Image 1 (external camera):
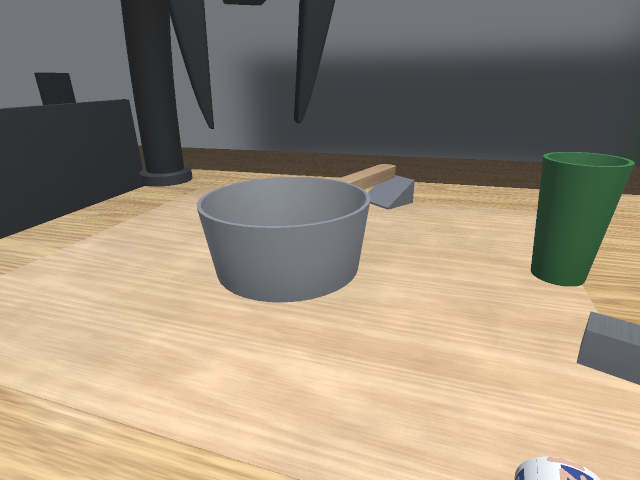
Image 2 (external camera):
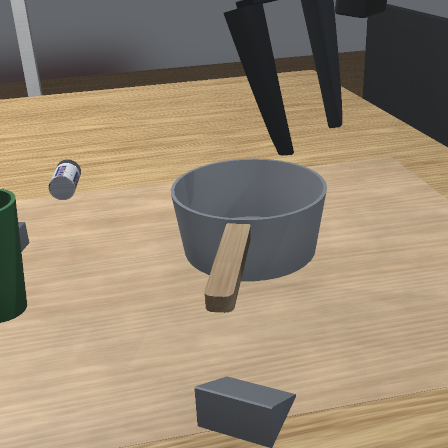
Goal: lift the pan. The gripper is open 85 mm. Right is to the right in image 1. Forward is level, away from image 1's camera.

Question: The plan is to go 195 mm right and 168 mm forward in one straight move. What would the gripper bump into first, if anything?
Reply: Nothing
